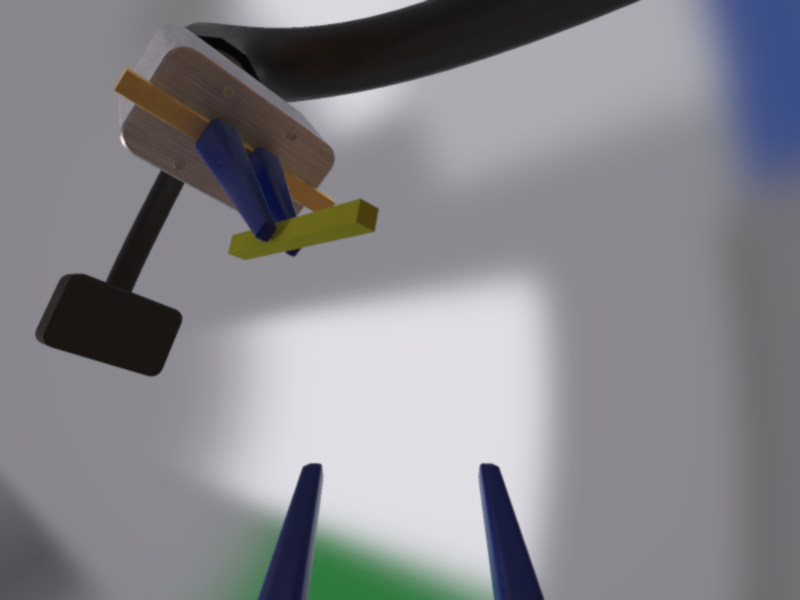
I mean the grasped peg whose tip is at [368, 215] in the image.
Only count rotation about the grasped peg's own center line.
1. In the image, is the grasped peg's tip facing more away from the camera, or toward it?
Toward
